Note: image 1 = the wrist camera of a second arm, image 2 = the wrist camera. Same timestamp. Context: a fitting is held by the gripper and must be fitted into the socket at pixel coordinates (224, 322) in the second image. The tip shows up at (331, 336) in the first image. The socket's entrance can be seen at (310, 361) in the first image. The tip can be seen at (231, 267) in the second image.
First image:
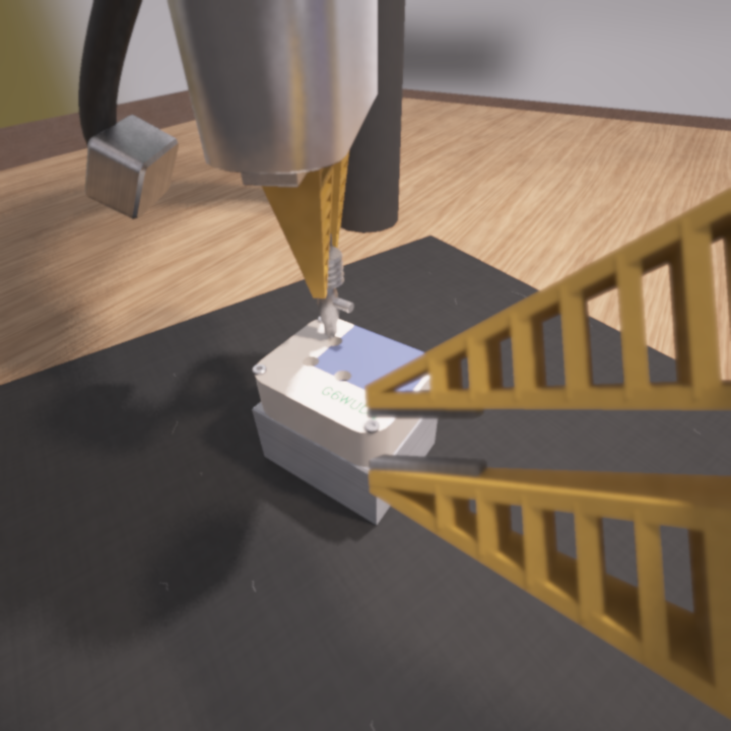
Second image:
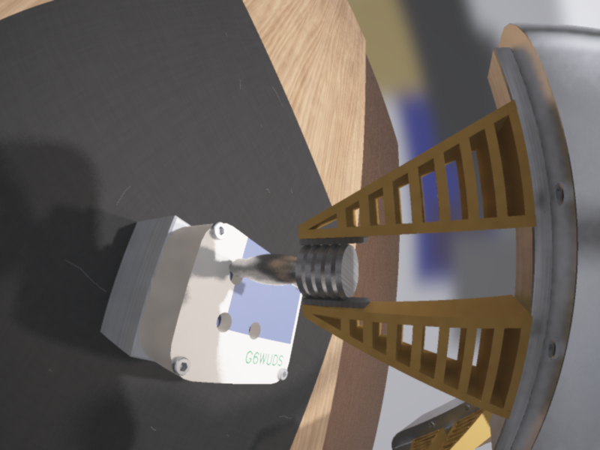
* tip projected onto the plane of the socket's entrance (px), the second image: (231, 267)
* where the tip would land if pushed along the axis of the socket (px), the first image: (331, 336)
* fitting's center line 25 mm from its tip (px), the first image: (327, 297)
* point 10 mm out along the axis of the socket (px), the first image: (308, 345)
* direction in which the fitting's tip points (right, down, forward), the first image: [0.02, 0.76, 0.65]
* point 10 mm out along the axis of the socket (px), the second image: (243, 327)
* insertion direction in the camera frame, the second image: [-0.87, 0.06, 0.50]
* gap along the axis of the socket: 0.1 mm
